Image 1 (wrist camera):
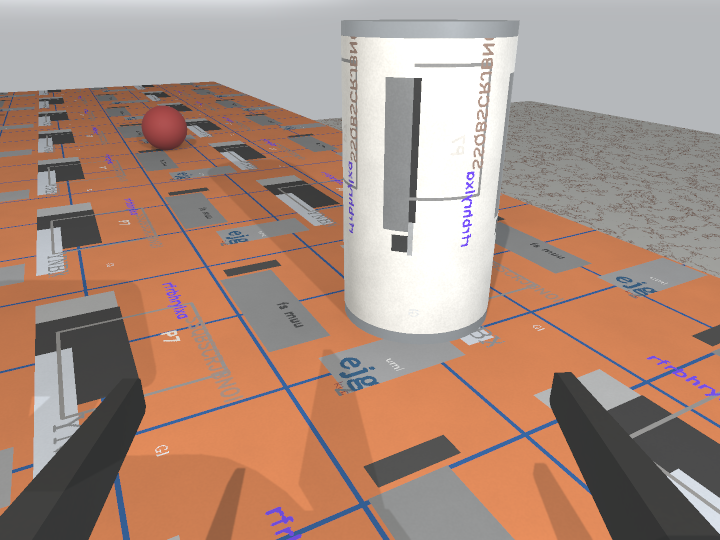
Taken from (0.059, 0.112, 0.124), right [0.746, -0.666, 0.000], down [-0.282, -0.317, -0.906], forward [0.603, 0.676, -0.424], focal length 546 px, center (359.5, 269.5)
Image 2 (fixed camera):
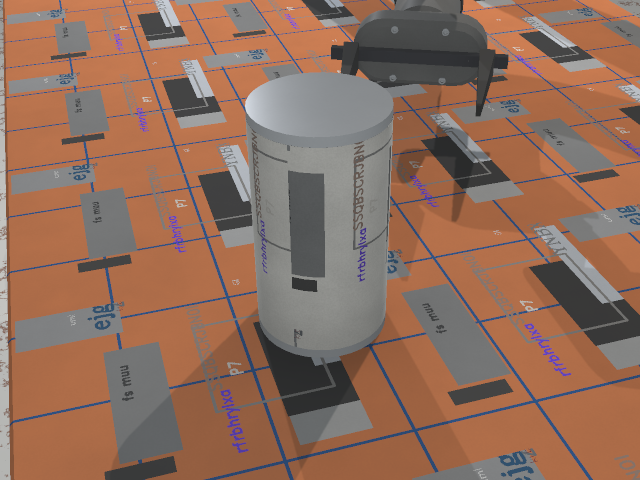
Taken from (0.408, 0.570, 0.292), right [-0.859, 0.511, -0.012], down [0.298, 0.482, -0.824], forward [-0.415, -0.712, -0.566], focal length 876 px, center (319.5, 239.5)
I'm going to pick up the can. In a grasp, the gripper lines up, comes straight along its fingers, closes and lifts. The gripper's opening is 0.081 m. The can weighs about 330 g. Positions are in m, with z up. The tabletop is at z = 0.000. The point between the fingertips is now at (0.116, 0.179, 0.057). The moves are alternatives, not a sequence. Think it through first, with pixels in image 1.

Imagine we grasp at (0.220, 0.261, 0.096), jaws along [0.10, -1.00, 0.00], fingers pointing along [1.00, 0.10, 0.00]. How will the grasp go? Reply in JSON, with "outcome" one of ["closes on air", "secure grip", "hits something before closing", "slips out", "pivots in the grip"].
Open fingertips: (339, 86) and (509, 105)
Their height above the table: 0.096 m
Way in: clear.
The fingers overlap it by 0.025 m from their tips.
Width at the pads: 0.063 m
Once gripped, the pads press on it about 15° from head-on.
Weight: about 330 g
Center of mass: (421, 179)
The pads can hold that.
Answer: {"outcome": "secure grip"}

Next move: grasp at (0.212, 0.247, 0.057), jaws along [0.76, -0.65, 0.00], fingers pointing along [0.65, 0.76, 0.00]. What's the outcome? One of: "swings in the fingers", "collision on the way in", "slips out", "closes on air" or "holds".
Open fingertips: (317, 206) and (524, 204)
Their height above the table: 0.057 m
Way in: clear.
The fingers overlap it by 0.011 m from their tips.
They meet a corner or a slope.
That's too steep for friction to hold.
Answer: slips out

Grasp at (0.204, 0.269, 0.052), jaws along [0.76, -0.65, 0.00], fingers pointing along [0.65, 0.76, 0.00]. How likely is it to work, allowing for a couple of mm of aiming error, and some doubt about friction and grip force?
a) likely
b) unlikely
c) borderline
Open fingertips: (268, 207) and (465, 206)
Their height above the table: 0.052 m
Way in: a finger hits the can at (475, 211).
Answer: b

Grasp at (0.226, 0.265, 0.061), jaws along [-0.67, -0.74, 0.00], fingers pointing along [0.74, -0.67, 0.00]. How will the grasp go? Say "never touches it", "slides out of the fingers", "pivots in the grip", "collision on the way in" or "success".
Open fingertips: (422, 209) and (406, 155)
Their height above the table: 0.061 m
Way in: clear.
The fingers overlap it by 0.030 m from their tips.
Width at the pads: 0.065 m
Once gripped, the pads press on it about 5° from head-on.
Weight: about 330 g
Center of mass: (421, 179)
The pads can hold that.
Answer: success

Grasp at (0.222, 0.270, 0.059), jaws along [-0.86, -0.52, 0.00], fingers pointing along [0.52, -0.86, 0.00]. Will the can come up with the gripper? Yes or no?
Open fingertips: (370, 211) and (416, 160)
Their height above the table: 0.059 m
Way in: clear.
The fingers overlap it by 0.023 m from their tips.
Width at the pads: 0.061 m
Once gripped, the pads press on it about 20° from head-on.
Weight: about 330 g
Center of mass: (421, 179)
The pads can hold that.
Answer: Yes
